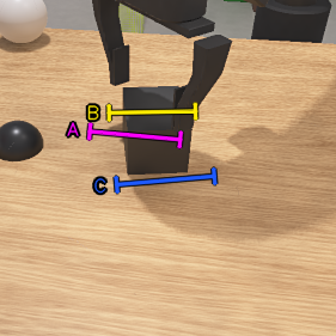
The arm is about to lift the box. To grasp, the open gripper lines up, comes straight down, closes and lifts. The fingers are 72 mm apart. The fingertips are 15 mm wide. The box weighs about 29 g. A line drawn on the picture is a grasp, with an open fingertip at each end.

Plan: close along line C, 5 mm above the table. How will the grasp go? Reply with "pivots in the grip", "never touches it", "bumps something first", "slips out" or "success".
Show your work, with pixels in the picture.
Open fingertips: (116, 184) and (214, 176)
Way in: clear.
Between the pads: nothing. They close 5 mm to the side of it.
Answer: never touches it
